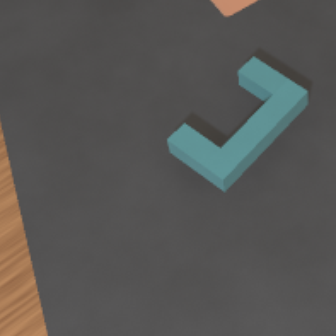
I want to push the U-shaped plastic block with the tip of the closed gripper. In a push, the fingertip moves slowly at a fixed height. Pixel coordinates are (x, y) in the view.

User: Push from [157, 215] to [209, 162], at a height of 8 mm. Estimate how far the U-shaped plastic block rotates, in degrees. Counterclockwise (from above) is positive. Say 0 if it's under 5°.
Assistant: 0
